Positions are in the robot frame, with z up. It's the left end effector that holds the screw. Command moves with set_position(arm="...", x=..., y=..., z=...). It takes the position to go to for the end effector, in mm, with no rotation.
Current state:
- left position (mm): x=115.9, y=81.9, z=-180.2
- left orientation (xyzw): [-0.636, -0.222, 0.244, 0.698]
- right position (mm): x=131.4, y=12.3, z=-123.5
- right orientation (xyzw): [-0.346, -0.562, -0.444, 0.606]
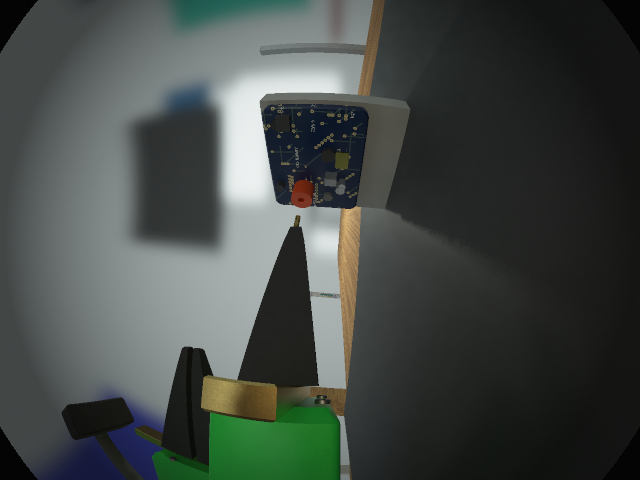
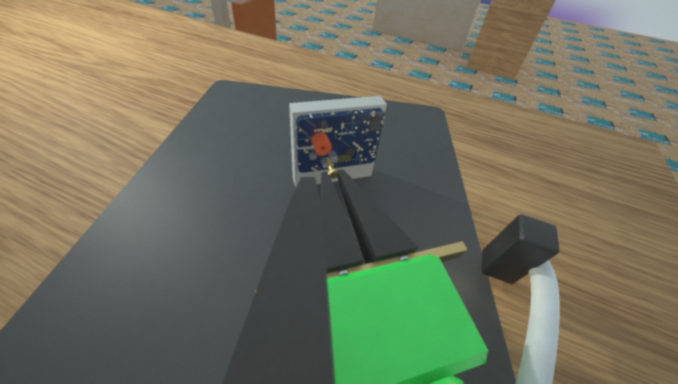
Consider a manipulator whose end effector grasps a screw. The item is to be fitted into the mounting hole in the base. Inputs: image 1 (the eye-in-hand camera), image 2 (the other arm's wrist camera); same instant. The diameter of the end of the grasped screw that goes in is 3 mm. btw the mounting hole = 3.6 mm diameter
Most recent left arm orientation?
[-0.636, -0.222, 0.244, 0.698]
